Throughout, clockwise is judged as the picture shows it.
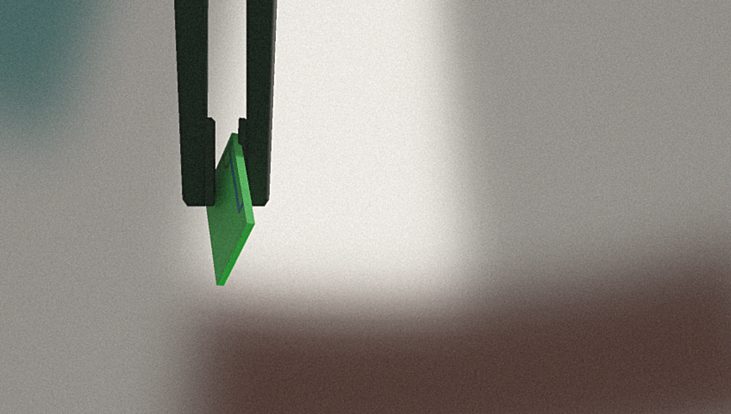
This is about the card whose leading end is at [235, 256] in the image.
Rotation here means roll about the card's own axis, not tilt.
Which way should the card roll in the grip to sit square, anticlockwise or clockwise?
Anticlockwise
